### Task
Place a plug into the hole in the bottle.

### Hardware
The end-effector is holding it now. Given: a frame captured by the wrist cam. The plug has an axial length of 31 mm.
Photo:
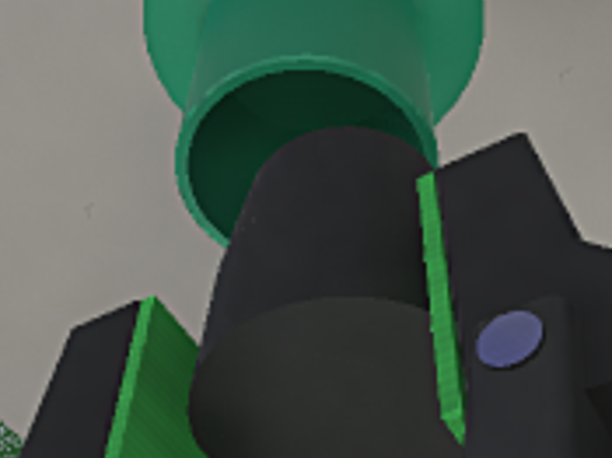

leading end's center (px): [347, 209]
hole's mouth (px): [306, 173]
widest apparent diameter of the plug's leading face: 195 px
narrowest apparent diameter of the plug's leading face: 156 px
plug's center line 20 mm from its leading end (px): [347, 331]
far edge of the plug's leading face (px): [344, 283]
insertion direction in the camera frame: [0.00, -0.58, 0.82]
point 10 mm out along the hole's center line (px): [304, 226]
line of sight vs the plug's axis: 37°
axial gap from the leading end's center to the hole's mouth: 5.1 mm
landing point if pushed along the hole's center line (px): [346, 183]
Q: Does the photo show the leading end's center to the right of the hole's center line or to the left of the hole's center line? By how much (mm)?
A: 4.7 mm right
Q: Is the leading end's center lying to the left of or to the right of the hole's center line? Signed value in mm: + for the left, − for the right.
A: -4.7
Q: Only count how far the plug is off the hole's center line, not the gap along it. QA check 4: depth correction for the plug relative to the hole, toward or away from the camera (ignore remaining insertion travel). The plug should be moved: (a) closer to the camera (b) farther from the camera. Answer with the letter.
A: a
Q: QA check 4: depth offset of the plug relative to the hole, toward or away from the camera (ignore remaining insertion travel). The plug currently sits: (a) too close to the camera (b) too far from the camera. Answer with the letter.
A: b
